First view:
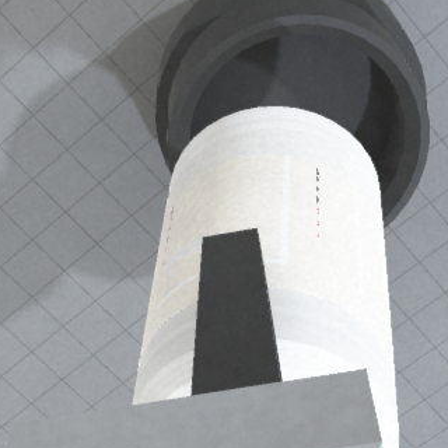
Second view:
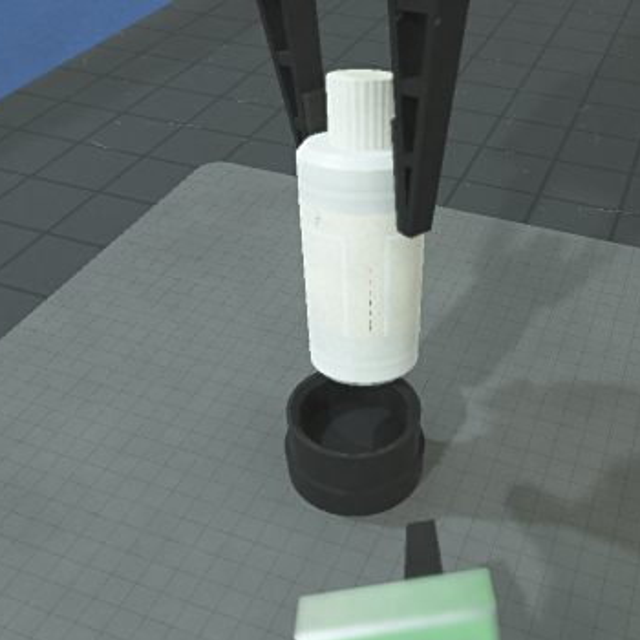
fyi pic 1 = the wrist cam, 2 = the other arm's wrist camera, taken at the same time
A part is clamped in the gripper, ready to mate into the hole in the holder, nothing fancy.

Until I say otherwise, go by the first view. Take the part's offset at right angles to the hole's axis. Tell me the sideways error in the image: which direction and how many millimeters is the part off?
Left, 4.9 mm
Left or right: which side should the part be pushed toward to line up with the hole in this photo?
right
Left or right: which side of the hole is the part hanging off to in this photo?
left
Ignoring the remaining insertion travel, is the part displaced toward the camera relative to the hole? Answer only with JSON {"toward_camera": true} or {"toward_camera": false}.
{"toward_camera": false}
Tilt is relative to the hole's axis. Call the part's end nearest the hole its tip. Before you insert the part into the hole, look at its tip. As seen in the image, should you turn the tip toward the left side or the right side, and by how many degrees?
The left side, 7 degrees
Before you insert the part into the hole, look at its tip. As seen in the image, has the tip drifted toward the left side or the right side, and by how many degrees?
The right side, 7 degrees
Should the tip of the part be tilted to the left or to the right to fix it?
The tip should be tilted to the left.
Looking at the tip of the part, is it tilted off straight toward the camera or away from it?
Toward
